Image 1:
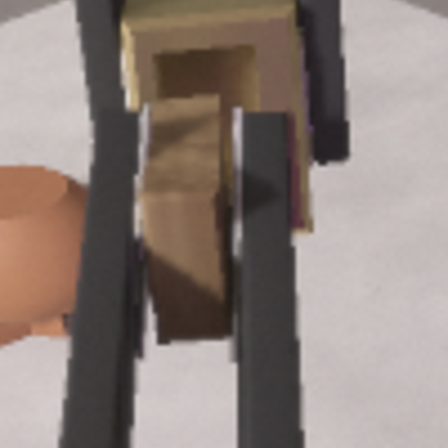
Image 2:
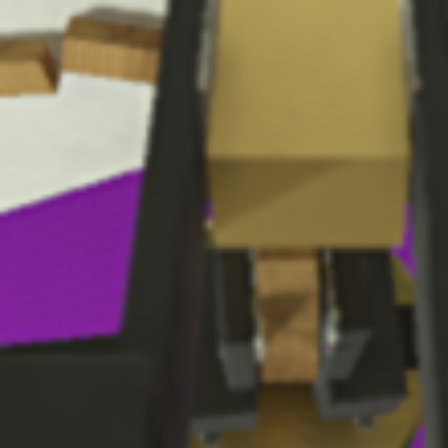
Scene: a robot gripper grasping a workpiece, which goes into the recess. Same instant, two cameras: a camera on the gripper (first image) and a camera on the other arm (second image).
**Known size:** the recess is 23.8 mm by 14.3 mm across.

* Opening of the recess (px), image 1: (211, 128)
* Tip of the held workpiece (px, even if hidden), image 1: (192, 160)
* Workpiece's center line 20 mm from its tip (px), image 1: (189, 220)
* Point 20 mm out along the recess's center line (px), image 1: (210, 181)
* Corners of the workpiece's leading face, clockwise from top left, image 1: (159, 103), (213, 98), (225, 215), (172, 219)
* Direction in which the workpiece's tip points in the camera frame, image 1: [0.03, -0.28, 0.96]
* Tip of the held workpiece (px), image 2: (287, 206)
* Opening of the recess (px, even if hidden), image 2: (303, 154)
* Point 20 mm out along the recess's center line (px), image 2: (304, 241)
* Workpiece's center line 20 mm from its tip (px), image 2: (290, 286)
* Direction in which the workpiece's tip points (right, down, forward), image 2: [0.00, -0.77, -0.64]
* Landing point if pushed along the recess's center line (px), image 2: (286, 154)
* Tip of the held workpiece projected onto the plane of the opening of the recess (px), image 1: (194, 130)
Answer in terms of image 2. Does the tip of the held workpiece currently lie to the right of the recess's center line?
No
